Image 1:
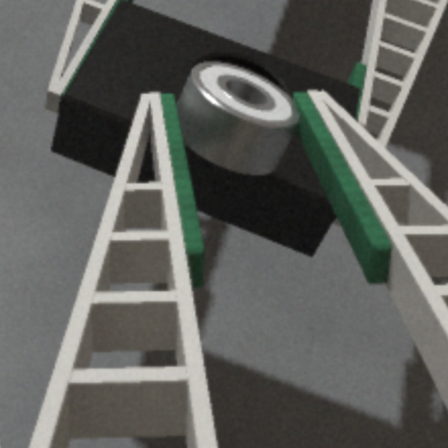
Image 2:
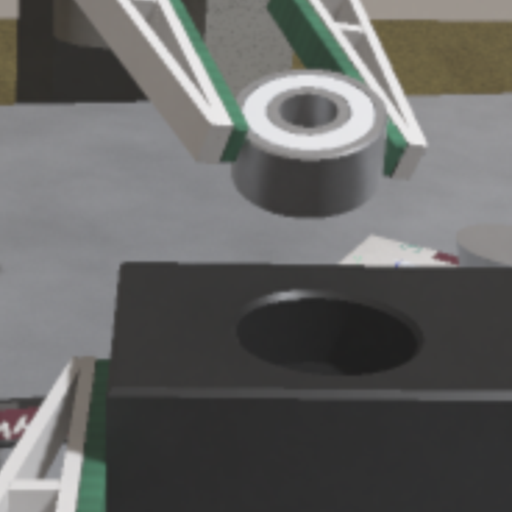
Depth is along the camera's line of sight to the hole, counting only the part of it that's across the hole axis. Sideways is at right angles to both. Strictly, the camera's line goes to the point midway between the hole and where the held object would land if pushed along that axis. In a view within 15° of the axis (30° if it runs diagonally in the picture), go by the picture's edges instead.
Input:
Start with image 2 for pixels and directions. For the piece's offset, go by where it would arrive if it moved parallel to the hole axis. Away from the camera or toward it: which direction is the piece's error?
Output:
Away from the camera.
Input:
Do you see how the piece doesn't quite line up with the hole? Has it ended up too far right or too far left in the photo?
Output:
It's ended up too far left.
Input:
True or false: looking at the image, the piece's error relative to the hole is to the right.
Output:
False
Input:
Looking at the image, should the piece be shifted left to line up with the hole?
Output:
No
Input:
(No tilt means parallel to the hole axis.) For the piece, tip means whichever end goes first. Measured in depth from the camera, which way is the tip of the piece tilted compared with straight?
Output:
Away from the camera
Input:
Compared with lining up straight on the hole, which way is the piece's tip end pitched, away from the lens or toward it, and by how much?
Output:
Away from the lens, 20°
